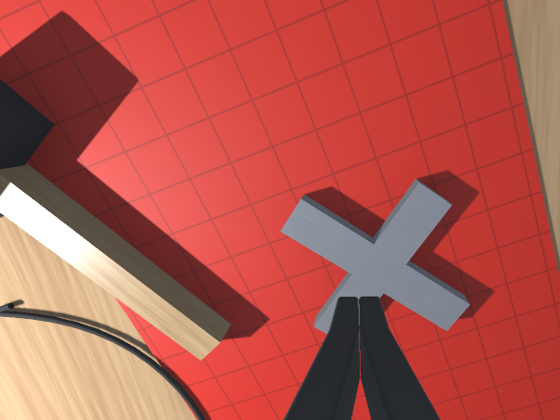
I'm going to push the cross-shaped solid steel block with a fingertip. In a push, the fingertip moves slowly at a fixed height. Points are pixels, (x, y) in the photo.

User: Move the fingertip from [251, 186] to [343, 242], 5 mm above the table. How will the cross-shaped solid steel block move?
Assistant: It slides along with almost no turn.
